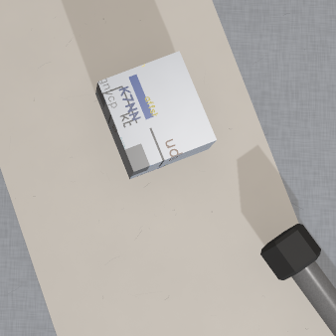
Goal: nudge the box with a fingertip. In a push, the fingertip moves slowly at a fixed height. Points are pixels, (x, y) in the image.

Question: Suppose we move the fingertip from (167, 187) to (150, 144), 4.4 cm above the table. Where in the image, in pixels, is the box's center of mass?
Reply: (154, 116)

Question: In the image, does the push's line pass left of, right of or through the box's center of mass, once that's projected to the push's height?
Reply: Left of it

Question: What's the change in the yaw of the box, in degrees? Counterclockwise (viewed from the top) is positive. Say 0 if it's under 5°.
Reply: -18
